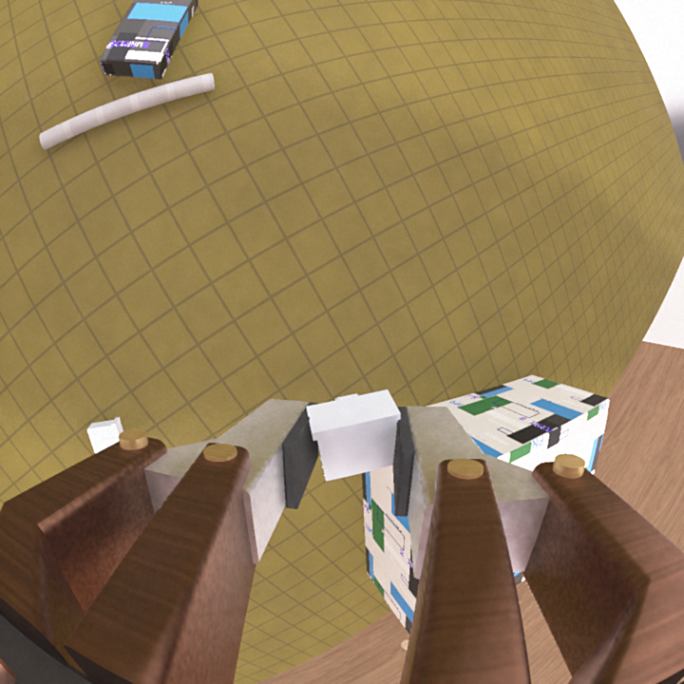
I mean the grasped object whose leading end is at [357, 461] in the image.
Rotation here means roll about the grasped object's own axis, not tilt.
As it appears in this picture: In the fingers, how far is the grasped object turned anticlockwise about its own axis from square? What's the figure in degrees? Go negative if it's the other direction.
18

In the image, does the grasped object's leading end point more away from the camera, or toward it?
away

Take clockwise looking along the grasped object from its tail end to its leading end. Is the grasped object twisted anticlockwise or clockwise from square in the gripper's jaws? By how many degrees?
anticlockwise, 18 deg
